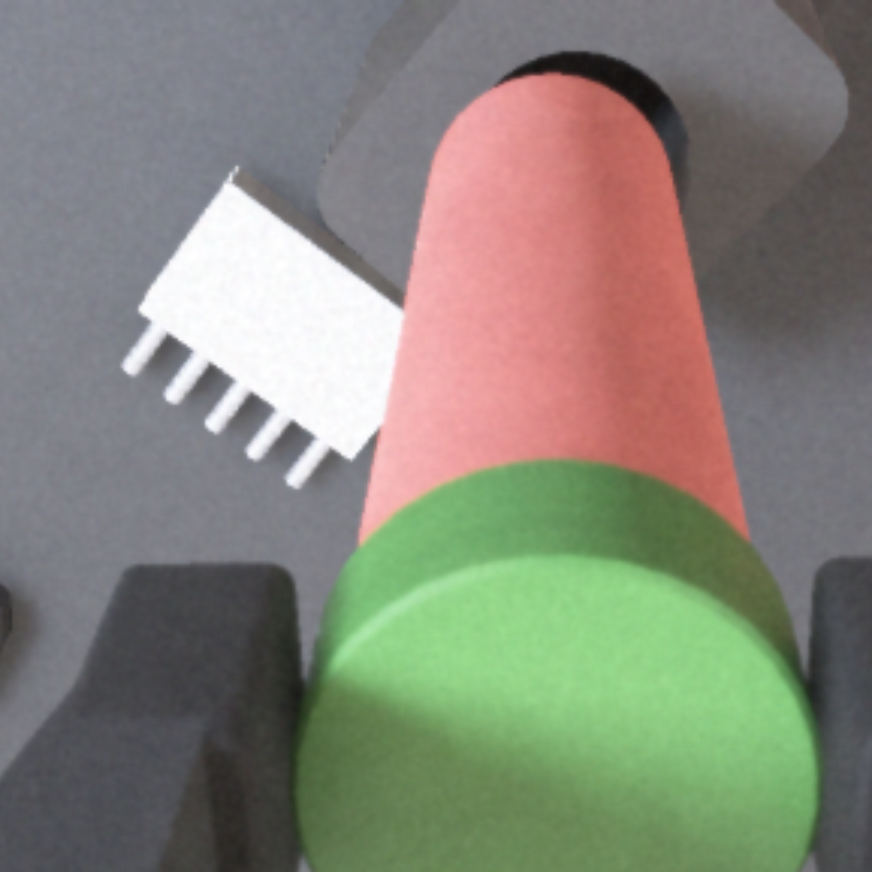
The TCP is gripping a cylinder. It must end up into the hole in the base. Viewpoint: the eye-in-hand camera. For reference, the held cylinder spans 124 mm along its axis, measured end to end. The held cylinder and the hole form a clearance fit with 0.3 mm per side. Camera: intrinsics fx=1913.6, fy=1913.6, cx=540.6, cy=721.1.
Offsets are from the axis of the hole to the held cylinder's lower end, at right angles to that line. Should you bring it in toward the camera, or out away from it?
Out away from it
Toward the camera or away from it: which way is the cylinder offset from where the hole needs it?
Toward
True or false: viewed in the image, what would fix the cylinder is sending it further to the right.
True
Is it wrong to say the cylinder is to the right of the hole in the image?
Yes
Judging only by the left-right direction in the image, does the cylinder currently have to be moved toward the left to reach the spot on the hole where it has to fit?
No
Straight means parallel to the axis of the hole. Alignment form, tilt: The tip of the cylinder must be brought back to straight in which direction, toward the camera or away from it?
The tip must be brought back 2° toward the camera.
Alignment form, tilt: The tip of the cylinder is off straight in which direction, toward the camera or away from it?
The tip is off straight by 2° away from the camera.
